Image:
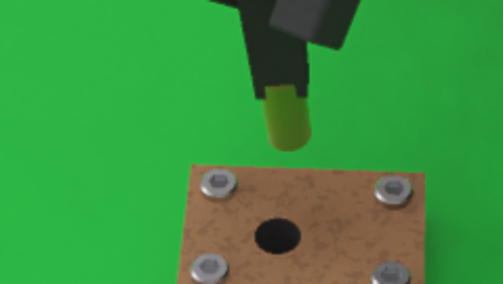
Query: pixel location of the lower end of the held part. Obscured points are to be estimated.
[289, 135]

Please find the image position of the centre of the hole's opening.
[277, 236]

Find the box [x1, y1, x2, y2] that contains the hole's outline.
[254, 218, 301, 254]

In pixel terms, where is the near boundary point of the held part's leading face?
[289, 152]

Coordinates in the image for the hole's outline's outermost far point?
[277, 217]

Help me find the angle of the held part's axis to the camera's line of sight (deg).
41°

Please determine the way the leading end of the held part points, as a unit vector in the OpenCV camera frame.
[0.19, 0.53, 0.83]

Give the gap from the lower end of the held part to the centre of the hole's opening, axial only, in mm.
23 mm

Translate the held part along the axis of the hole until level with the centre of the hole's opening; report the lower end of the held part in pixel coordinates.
[288, 225]

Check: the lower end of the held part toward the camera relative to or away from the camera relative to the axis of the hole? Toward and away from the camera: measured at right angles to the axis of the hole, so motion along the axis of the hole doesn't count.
away

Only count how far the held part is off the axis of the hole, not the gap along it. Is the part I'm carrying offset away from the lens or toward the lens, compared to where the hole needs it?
It's offset away from the lens.

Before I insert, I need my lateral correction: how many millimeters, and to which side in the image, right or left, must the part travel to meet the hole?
2 mm, left

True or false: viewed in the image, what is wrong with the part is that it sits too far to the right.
True

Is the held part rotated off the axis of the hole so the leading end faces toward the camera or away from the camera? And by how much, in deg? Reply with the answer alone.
away, 1°

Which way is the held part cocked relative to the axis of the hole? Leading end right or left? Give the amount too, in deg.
right, 6°

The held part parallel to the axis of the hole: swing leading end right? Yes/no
no

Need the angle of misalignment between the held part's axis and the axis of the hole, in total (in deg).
6°

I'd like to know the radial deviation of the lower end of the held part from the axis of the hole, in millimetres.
3 mm
